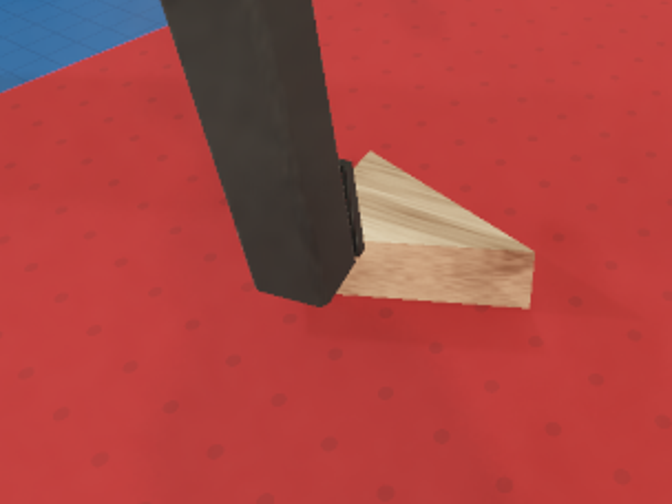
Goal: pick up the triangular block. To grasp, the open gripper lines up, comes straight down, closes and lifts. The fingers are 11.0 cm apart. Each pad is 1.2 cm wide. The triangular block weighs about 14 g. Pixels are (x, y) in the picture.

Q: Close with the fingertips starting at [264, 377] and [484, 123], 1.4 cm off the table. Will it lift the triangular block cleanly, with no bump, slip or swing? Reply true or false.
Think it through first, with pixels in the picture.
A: Way in: clear.
The fingers overlap it by 0.7 cm from their tips.
Width at the pads: 3.0 cm
Once gripped, the pads press on it about 20° from head-on.
Weight: about 14 g
Center of mass: [398, 238], 0.1 cm horizontally from the middle of where it's gripped
The pads can hold that.
Answer: true
